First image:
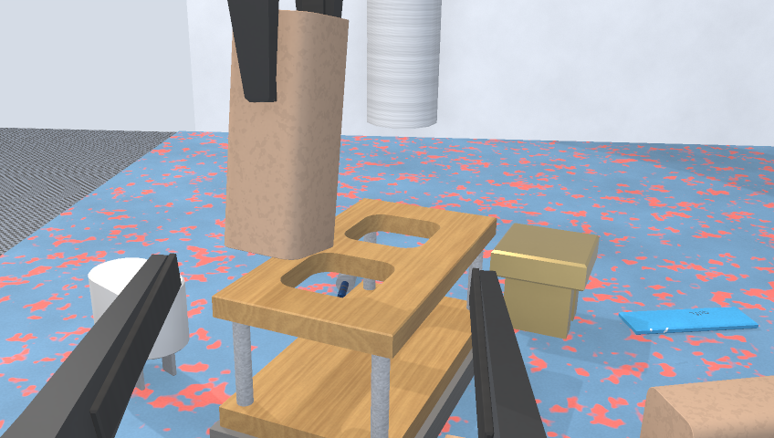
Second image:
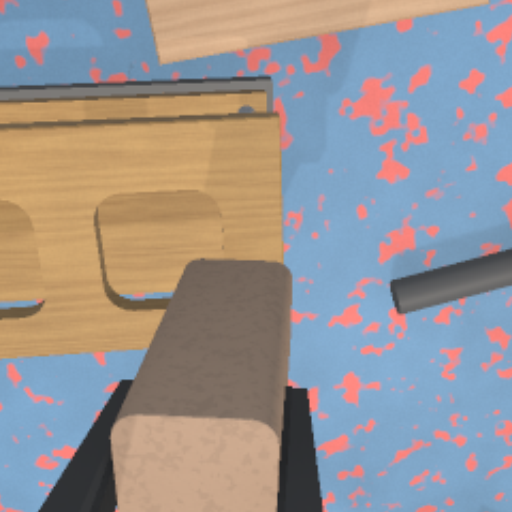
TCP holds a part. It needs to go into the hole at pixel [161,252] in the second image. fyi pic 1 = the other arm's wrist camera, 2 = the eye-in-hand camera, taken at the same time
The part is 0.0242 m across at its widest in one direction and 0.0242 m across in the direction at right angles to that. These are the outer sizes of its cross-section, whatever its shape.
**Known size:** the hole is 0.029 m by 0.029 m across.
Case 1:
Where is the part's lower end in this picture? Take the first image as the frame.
[280, 245]
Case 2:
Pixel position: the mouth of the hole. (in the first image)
[338, 273]
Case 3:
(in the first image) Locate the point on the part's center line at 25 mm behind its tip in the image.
[284, 156]
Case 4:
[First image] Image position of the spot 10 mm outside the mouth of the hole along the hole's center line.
[338, 242]
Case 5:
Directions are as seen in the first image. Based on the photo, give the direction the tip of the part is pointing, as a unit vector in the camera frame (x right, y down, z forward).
[-0.08, 0.98, 0.20]
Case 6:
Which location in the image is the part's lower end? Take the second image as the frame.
[237, 310]
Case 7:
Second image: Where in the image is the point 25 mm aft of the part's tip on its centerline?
[225, 363]
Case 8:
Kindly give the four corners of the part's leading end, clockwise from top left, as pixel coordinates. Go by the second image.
[182, 257], [293, 261], [290, 359], [186, 355]
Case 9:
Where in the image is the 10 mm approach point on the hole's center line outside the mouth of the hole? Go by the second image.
[159, 268]
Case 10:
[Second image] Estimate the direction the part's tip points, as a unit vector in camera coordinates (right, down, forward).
[0.05, -0.45, 0.89]
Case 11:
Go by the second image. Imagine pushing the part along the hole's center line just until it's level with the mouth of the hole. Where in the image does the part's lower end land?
[235, 287]
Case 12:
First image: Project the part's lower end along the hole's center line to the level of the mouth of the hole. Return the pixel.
[281, 288]
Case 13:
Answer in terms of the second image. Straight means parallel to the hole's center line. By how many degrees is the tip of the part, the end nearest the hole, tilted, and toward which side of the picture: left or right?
8° to the right
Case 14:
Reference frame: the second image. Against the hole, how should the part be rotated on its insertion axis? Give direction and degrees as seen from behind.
Anticlockwise 3°
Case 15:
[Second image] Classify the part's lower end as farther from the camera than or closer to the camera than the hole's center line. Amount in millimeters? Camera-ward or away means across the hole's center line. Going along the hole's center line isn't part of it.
8.6 mm farther
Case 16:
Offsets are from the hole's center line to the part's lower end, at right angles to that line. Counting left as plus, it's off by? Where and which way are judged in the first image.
16.8 mm
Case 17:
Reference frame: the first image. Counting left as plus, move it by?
-16.8 mm
